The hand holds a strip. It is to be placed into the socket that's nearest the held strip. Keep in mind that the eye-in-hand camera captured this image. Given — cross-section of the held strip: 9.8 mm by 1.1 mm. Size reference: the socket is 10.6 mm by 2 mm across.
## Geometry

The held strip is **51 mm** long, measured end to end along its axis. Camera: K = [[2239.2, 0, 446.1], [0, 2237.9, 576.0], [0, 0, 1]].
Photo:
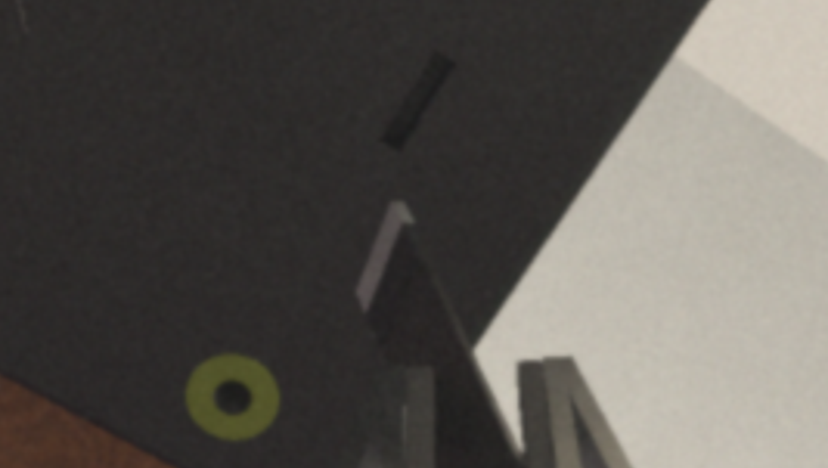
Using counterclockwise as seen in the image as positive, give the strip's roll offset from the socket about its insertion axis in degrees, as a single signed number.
11.4
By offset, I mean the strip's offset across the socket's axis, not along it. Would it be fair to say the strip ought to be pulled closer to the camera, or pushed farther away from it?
pulled
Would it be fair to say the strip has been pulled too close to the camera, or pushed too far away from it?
pushed
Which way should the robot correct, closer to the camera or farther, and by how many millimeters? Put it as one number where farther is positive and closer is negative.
-6.4 mm
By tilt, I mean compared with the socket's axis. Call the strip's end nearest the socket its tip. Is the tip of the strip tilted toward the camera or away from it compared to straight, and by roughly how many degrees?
Toward the camera, 8.4°
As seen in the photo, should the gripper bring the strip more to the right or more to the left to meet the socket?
It should bring it more to the right.
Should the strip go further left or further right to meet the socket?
right
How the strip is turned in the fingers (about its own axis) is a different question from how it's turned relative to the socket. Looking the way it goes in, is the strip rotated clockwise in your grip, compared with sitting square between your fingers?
Yes
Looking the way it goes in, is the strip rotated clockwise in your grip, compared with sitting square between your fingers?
Yes
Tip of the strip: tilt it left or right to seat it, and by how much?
Right by 14.3°
